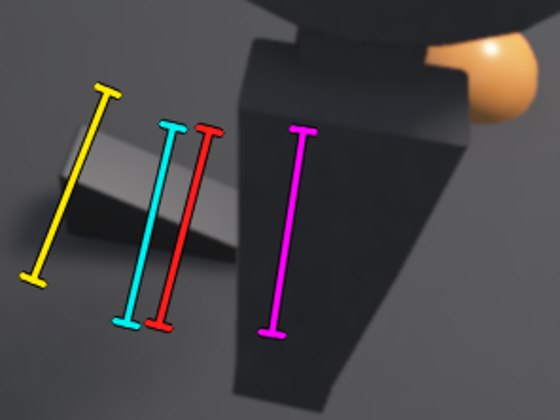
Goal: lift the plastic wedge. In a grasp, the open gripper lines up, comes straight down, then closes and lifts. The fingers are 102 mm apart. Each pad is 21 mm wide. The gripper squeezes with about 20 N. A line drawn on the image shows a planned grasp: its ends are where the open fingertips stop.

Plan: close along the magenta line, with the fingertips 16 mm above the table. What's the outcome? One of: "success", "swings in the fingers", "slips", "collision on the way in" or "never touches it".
never touches it
